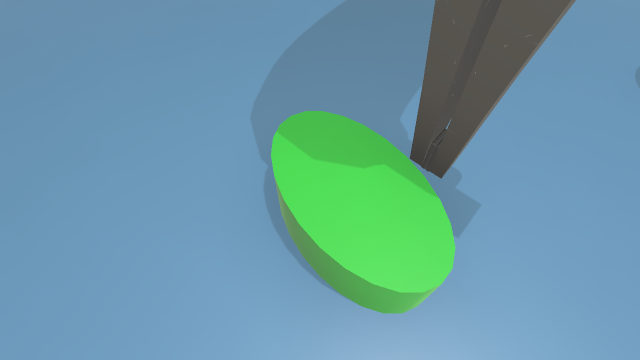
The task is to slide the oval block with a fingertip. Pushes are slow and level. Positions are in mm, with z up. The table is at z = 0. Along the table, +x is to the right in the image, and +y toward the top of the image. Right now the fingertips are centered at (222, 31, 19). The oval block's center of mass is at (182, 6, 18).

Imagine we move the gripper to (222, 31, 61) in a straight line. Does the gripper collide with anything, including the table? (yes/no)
no
